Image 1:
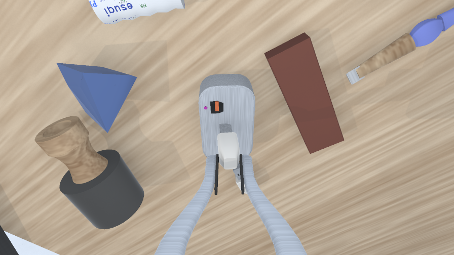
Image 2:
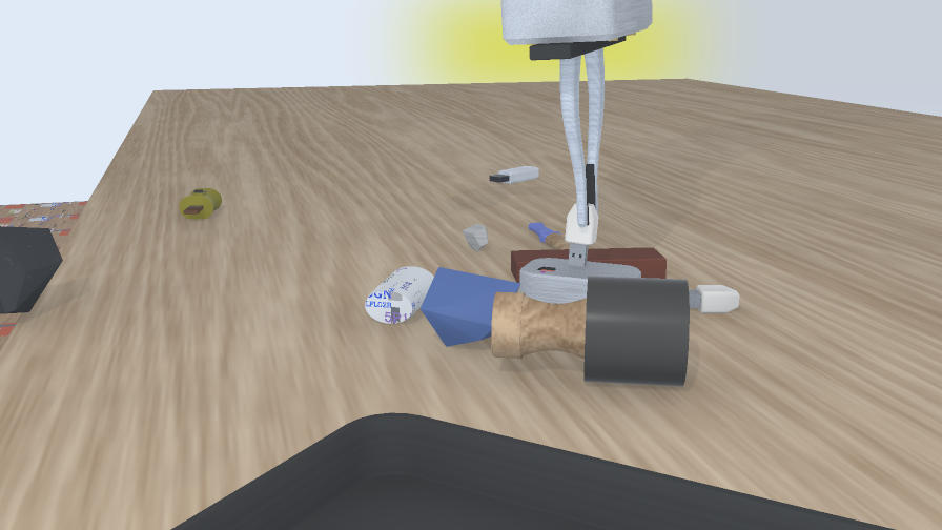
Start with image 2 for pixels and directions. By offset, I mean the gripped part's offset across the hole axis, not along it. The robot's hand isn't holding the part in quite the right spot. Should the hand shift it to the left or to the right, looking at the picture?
It should shift it to the left.
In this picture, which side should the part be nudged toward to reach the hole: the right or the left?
It should be nudged toward the left.
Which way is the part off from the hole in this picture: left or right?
right
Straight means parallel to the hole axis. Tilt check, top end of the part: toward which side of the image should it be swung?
Left
